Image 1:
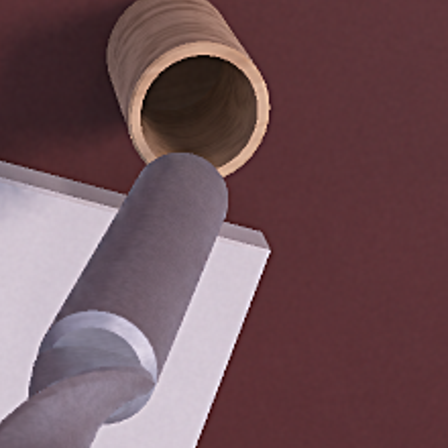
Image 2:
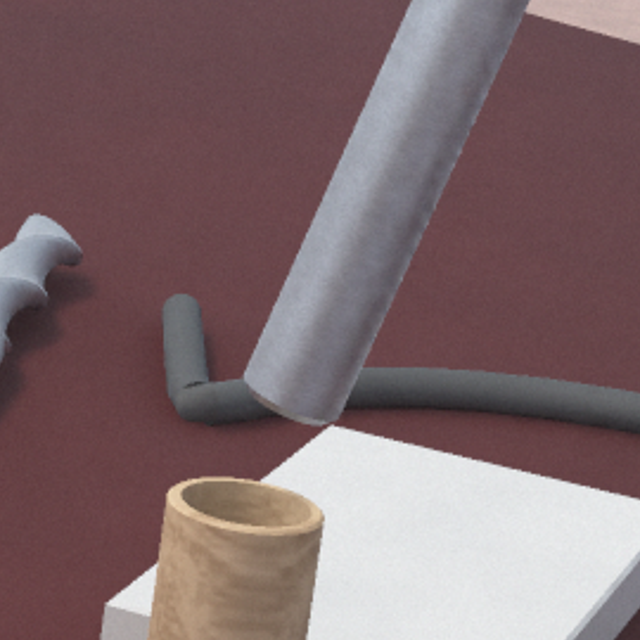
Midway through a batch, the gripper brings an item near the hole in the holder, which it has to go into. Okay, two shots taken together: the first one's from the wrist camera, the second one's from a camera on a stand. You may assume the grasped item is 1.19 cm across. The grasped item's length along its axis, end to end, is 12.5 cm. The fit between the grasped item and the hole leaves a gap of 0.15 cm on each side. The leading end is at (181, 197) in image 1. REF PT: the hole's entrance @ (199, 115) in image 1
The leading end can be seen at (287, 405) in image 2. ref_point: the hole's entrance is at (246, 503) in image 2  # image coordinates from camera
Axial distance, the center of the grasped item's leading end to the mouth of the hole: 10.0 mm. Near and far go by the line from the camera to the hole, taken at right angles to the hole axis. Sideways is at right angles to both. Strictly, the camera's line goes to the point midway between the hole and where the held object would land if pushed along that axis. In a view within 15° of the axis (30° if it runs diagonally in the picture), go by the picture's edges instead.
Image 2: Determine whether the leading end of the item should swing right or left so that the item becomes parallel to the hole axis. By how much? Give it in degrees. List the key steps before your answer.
Leading end at (287, 405)
30 mm back along its center line: (392, 173)
If it were straight, that would be at (323, 154)
The difference has a component of 71.0 px right
At about 8.89 px/mm, that's 71.0 / 8.89 = 8.0 mm
Its rear end leans asin(8.0 / 30) = 15° that way, so its leading end points left
Final answer: Right, 15°
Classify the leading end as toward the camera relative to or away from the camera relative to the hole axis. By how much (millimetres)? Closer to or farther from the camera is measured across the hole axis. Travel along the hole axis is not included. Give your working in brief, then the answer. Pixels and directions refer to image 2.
Image 2: leading end at (287, 405), hole at (246, 503)
Image 1: leading end at (181, 197), hole at (199, 115)
Let g be the gap along the axis, d the offset away from image 2's camera, and s the offset to the right in image 2
s ≈ 3.0 mm
In image 2 it looks 11.9 mm out along the axis: 0.95 g + 0.32 d = 11.9
In image 1 it looks 7.8 mm out along the axis: 0.29 g + 0.84 d - 0.46 s = 7.8
Solving: g = 10.0 mm, d = 7.5 mm
Final answer: Away, 7.5 mm
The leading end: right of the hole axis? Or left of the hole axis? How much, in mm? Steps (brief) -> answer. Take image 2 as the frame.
Leading end at (287, 405), hole at (246, 503)
Gap along the axis ≈ 10.0 mm
Pushed straight in, it lands at (275, 487)
Its miss has a component of 26.4 px right
Scale that way ≈ 8.76 px/mm
Offset = 26.4 / 8.76 = 3.0 mm
Final answer: Right, 3.0 mm
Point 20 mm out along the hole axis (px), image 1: (221, 159)
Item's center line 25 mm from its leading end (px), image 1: (148, 264)
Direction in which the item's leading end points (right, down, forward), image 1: [0.26, -0.49, 0.83]
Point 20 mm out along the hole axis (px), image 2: (269, 336)
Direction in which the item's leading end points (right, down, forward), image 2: [-0.37, 0.90, 0.24]
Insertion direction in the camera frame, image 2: [-0.11, 0.97, 0.21]
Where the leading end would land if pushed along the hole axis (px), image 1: (172, 173)
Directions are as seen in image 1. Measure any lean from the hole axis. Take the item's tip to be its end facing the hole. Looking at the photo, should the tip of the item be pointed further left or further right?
It should be pointed further left.
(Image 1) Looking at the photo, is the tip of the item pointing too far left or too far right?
It's pointing too far right.
